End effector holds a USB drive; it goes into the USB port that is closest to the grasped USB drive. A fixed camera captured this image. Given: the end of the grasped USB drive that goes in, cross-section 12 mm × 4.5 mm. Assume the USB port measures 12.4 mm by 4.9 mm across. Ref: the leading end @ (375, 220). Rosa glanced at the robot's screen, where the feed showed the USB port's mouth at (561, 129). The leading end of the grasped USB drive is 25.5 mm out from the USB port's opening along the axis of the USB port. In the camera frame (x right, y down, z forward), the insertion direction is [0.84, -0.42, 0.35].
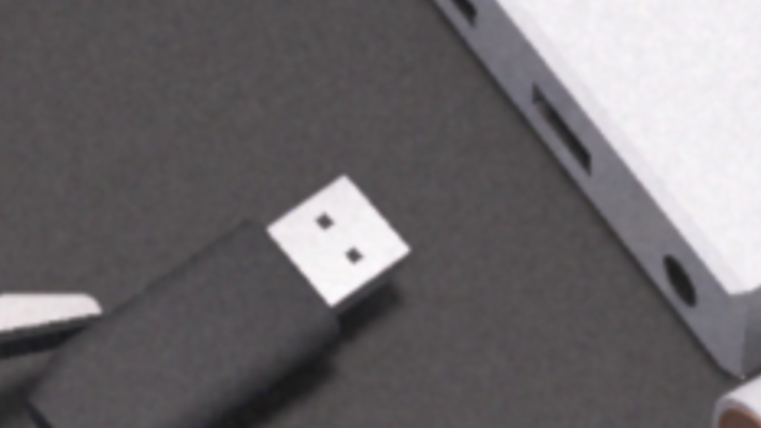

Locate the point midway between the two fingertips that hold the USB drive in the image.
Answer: (139, 396)
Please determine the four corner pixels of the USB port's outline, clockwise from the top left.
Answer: (532, 80), (591, 155), (590, 178), (531, 103)
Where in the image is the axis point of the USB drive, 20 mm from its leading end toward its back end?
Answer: (238, 315)
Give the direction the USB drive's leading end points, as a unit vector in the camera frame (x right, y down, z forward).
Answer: [0.76, -0.50, 0.42]
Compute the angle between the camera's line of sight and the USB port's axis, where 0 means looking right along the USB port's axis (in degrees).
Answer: 71
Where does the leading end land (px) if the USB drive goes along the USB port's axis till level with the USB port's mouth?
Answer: (562, 120)
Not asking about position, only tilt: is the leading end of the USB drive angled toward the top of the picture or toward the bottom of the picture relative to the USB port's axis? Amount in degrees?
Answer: 6 degrees up
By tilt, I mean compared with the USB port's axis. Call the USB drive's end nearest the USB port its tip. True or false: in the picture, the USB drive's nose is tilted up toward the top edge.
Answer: True
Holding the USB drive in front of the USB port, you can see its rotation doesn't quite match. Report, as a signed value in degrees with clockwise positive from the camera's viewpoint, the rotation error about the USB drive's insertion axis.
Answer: +9 degrees
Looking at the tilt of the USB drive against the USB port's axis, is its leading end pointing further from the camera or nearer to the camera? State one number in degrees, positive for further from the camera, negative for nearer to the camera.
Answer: 4
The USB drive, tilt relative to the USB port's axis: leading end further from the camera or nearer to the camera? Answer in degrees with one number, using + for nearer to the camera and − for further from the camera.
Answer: -4
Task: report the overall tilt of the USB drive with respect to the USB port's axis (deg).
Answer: 7
